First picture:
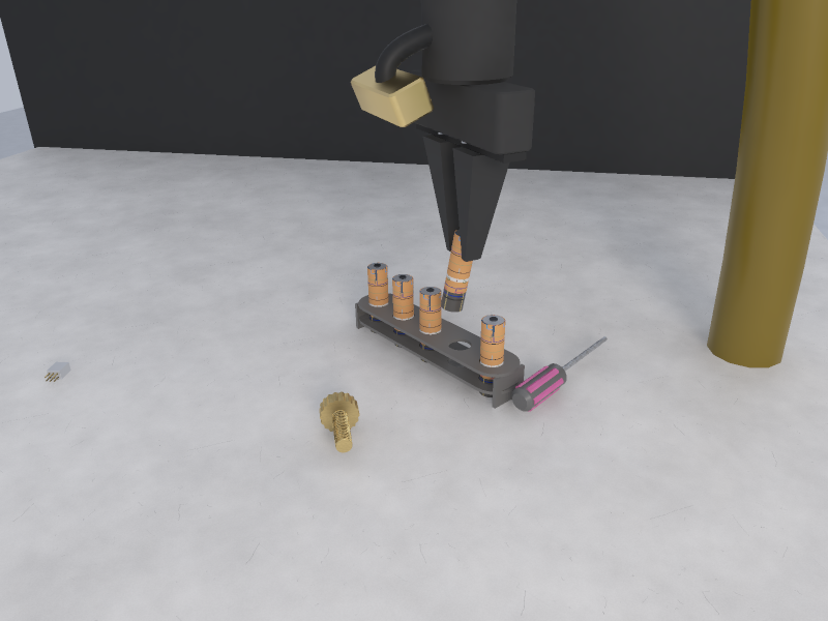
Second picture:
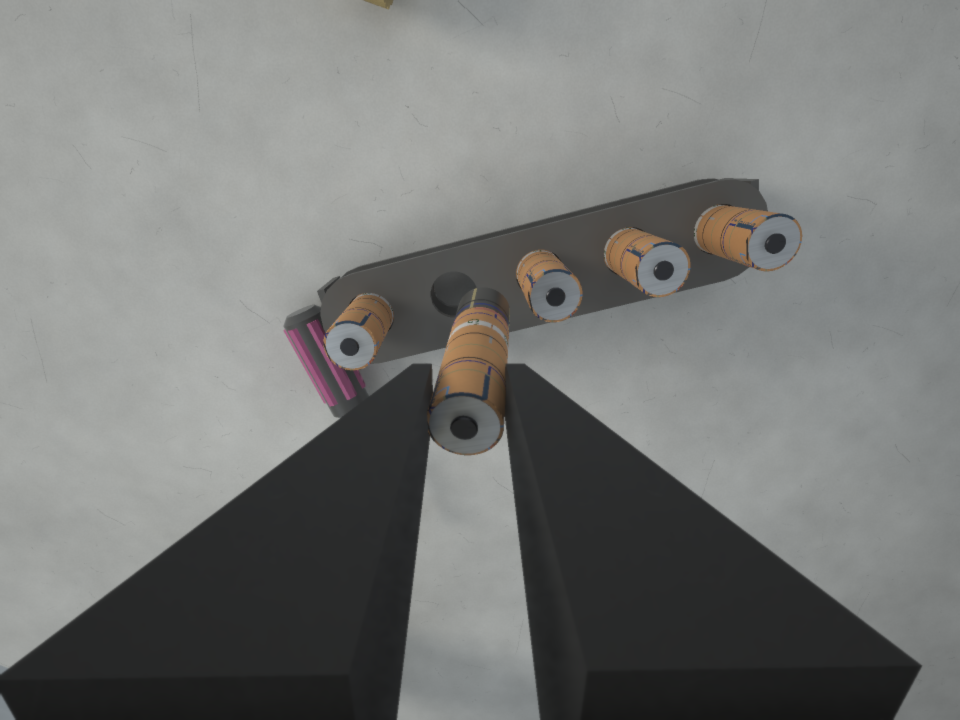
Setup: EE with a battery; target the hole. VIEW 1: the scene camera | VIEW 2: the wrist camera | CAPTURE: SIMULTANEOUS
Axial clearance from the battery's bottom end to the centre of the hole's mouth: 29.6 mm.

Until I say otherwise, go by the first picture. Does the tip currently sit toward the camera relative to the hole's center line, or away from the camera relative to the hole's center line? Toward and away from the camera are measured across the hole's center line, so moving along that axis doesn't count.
away
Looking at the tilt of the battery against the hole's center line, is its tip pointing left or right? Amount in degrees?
9° left
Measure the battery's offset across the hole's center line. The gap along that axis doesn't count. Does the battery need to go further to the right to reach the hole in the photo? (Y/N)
Y
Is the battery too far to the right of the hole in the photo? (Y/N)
N
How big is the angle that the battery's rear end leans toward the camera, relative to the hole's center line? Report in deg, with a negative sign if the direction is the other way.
1
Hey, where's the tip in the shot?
[451, 307]
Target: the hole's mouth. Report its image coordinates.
[459, 344]
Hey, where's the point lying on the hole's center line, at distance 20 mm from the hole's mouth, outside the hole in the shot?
[460, 322]
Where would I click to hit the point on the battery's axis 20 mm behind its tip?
[456, 285]
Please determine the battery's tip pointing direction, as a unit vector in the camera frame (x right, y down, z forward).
[-0.15, 0.87, 0.47]
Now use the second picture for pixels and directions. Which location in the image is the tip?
[484, 311]
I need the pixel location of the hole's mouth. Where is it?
[454, 295]
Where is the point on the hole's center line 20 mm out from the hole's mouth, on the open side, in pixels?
[452, 308]
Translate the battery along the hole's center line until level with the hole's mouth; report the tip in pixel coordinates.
[481, 291]
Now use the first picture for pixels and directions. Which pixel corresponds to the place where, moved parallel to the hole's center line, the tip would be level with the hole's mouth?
[451, 338]
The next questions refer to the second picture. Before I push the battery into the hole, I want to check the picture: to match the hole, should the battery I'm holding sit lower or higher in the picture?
lower
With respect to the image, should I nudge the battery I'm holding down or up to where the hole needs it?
down
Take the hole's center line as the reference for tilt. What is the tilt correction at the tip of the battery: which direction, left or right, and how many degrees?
Left, 6°
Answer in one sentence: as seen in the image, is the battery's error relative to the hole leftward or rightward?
Its error is rightward.
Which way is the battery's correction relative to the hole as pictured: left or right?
Left
